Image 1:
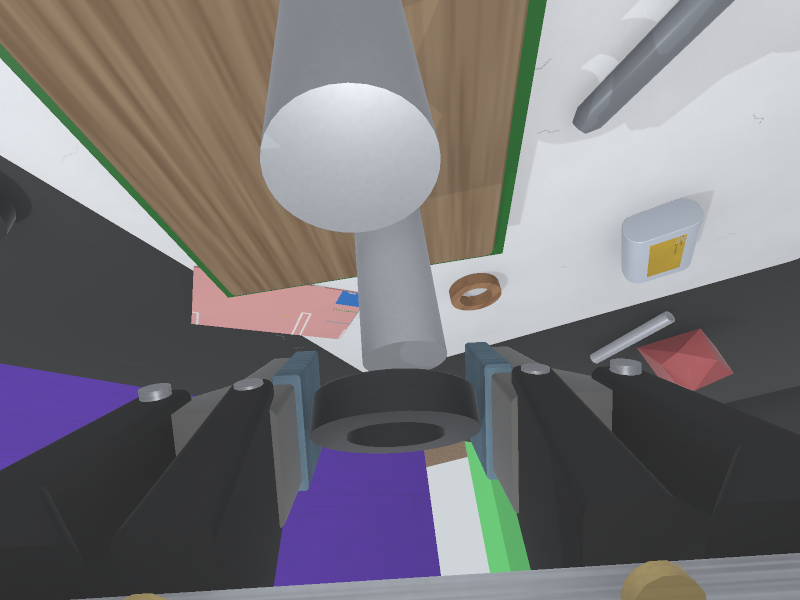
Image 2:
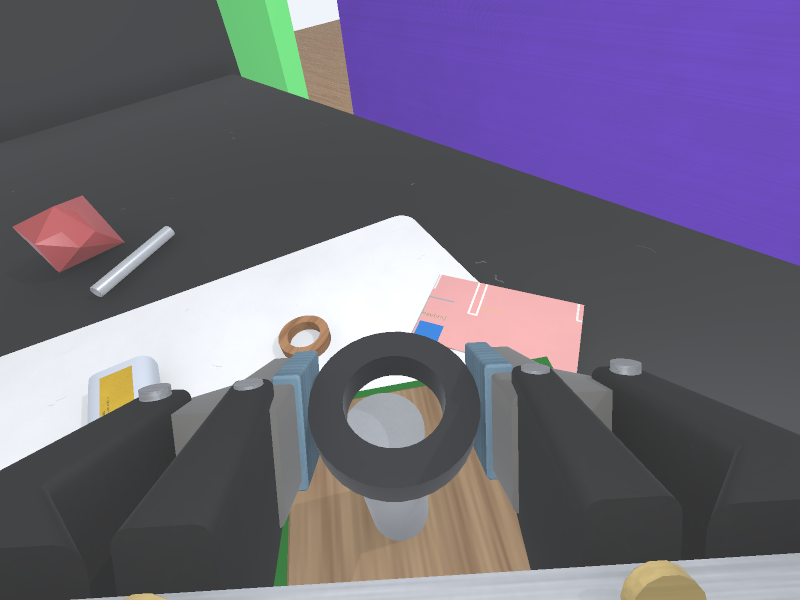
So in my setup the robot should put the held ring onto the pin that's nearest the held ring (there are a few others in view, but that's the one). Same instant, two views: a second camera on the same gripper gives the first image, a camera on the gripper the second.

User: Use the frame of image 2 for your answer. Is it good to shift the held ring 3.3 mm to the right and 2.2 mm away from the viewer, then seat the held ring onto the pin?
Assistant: No. That move goes the wrong way. Swing the held ring's rear end 2.9 degrees to the left, pivoting on its leading end. Move the held ring 3.3 mm to the left and 2.2 mm away from the viewer. Then push it straight on.
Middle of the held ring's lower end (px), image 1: [394, 399]
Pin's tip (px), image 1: [405, 359]
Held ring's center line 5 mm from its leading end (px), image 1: [395, 422]
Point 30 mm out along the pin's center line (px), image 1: [423, 503]
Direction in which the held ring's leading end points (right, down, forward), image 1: [-0.05, -0.84, 0.54]
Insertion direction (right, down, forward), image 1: [-0.11, -0.84, 0.53]
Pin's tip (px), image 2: [382, 429]
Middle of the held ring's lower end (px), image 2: [394, 416]
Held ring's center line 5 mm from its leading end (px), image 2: [394, 404]
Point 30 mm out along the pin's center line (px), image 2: [366, 355]
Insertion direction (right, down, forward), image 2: [0.07, 0.70, 0.71]
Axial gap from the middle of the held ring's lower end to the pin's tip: 9.6 mm
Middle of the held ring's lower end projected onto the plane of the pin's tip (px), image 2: [398, 435]
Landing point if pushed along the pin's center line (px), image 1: [389, 358]
